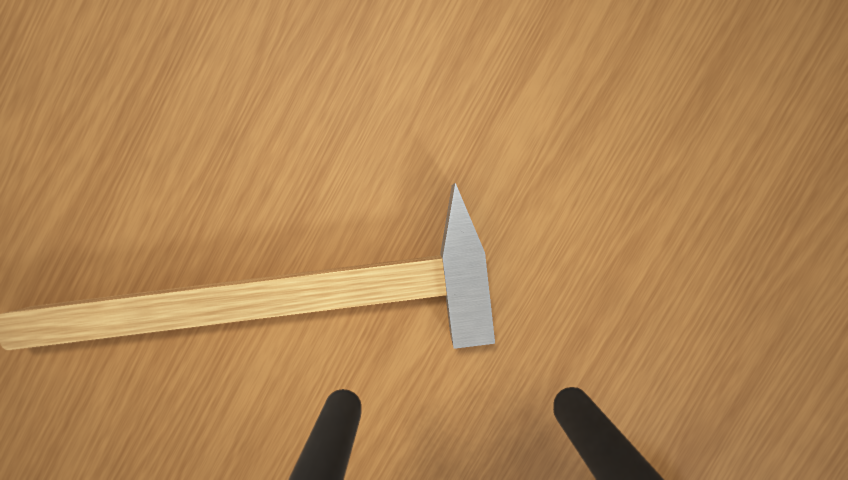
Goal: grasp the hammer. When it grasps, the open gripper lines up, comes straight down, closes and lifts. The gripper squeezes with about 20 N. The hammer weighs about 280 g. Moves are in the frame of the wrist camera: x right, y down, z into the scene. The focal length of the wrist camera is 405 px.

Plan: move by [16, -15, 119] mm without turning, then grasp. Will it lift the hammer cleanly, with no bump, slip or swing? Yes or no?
No
